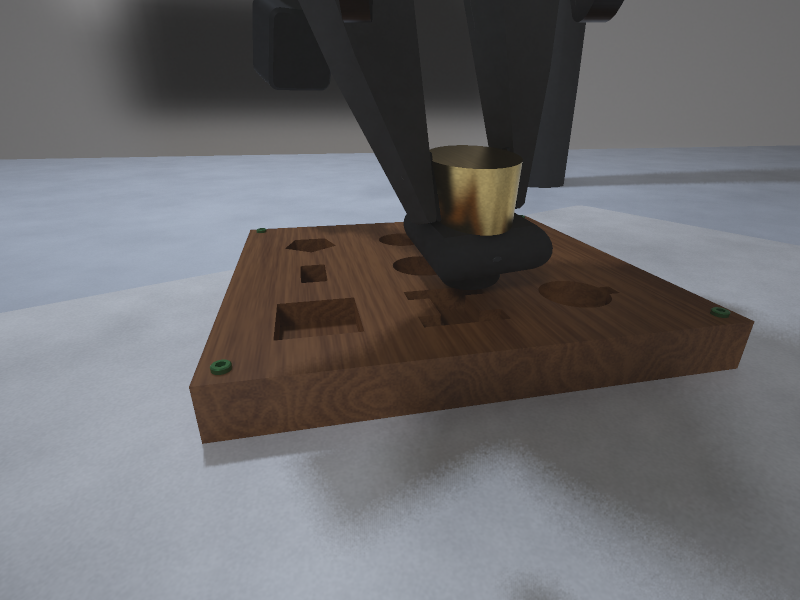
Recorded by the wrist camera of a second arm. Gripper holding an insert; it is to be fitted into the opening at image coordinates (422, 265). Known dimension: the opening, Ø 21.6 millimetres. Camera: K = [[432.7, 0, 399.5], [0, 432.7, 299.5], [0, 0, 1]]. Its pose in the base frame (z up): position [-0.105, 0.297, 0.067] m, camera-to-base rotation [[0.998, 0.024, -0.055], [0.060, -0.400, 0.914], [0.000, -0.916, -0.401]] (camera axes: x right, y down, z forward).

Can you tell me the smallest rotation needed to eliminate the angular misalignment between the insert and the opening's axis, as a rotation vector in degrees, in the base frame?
[-4, 4, 0]
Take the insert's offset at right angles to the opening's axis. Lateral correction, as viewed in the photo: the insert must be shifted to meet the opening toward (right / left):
Left
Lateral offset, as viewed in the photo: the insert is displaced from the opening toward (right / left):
Right
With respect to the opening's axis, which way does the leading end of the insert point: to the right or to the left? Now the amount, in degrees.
3.6° right
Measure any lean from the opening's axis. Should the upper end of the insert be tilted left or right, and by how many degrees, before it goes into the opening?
Right, 3.6 degrees
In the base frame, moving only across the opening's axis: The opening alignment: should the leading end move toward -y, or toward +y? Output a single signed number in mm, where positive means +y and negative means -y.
19.3
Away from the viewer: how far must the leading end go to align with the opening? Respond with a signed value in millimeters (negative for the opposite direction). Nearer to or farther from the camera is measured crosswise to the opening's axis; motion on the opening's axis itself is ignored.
18.5
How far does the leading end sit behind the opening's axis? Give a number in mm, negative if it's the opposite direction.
-18.5
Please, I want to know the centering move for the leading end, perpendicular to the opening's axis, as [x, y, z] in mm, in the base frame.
[-15.2, 19.3, 0.0]
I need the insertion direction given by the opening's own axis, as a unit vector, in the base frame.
[0.00, 0.00, -1.00]
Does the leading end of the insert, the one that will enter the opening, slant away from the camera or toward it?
away
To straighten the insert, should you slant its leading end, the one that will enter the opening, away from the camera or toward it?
toward
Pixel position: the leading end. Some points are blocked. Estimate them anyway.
[469, 277]
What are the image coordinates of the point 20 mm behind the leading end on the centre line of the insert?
[469, 216]
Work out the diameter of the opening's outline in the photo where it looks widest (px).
59
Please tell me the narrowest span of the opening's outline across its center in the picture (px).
19
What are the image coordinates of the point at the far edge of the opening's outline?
[423, 256]
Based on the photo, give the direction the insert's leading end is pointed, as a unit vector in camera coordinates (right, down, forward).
[0.07, 0.89, 0.45]
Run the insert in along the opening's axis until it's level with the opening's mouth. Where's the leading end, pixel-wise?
[468, 285]
